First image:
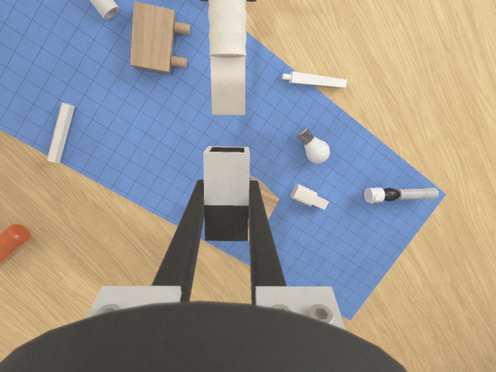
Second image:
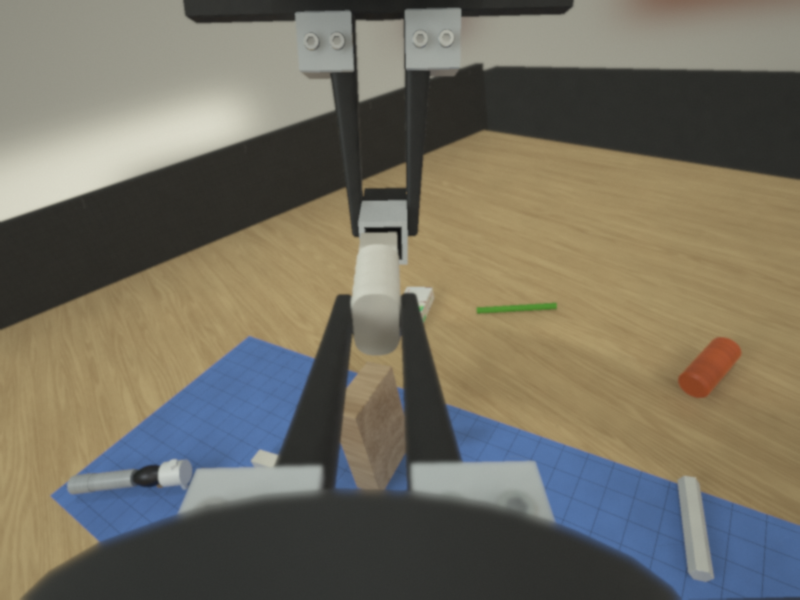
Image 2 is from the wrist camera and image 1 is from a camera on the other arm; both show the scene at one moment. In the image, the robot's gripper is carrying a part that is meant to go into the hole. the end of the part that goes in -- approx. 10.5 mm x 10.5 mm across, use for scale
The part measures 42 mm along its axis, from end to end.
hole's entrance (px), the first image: (227, 149)
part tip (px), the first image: (229, 114)
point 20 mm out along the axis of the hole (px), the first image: (227, 91)
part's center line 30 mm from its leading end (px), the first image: (227, 13)
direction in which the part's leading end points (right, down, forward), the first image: [0.00, 0.96, 0.30]
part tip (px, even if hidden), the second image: (379, 248)
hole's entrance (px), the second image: (383, 243)
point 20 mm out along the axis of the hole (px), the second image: (381, 273)
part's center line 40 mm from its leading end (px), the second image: (376, 320)
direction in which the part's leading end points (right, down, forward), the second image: [-0.02, -0.51, 0.86]
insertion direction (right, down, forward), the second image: [0.00, -0.54, 0.84]
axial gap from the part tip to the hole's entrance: 13 mm
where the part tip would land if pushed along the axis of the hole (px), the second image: (380, 231)
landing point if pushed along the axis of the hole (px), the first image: (229, 151)

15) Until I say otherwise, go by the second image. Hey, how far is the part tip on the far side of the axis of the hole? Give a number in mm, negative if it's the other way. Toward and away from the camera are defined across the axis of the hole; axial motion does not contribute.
-4

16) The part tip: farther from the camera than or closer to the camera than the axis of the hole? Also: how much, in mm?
closer, 4 mm

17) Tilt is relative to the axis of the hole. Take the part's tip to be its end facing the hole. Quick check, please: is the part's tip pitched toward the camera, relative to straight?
No
